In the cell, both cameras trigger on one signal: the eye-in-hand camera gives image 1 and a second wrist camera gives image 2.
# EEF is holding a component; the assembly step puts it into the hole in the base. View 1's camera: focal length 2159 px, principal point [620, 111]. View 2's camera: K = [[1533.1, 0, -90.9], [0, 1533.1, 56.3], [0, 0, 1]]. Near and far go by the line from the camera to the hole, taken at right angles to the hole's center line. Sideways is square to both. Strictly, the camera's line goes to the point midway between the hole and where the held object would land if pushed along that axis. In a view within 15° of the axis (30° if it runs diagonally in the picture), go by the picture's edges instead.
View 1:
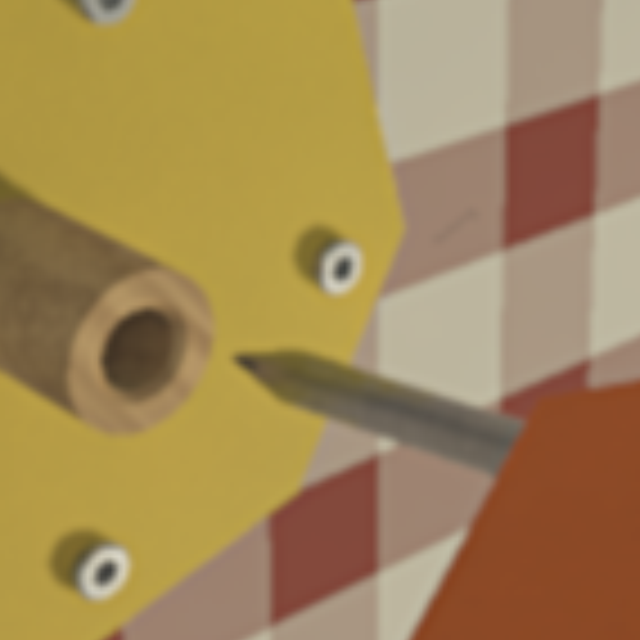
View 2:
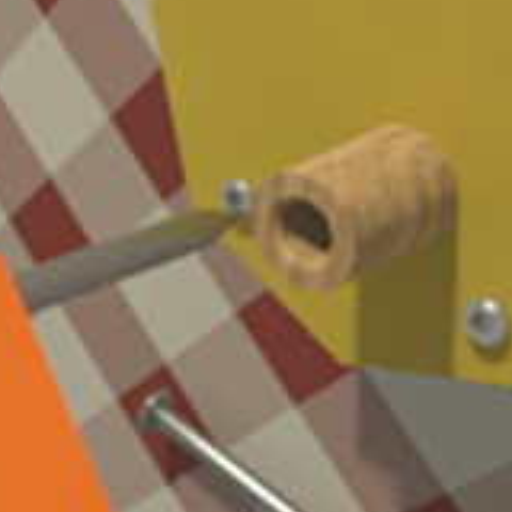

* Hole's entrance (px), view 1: [143, 352]
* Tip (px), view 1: [235, 357]
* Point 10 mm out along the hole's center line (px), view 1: [242, 407]
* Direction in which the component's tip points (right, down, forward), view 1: [-0.79, -0.16, 0.60]
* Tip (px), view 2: [244, 211]
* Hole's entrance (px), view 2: [301, 233]
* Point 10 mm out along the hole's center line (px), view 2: [226, 269]
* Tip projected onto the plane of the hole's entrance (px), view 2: [276, 196]
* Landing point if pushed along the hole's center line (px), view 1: [192, 334]
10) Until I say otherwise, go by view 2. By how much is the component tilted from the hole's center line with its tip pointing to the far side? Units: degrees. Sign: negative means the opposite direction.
-6
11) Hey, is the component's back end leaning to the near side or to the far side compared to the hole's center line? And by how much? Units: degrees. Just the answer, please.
Far side, 6°
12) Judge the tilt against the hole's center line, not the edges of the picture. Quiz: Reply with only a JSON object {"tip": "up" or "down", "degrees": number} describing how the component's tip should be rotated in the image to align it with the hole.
{"tip": "up", "degrees": 3}
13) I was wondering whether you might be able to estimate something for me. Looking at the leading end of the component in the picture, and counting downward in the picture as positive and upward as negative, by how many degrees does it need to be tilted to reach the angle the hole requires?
-3°
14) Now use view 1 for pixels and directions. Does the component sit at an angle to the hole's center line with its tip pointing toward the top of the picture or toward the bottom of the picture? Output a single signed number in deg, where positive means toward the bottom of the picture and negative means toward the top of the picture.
+7
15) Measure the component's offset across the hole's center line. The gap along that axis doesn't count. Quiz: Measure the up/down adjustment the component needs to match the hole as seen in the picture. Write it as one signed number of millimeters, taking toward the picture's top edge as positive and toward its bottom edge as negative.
-2.5 mm
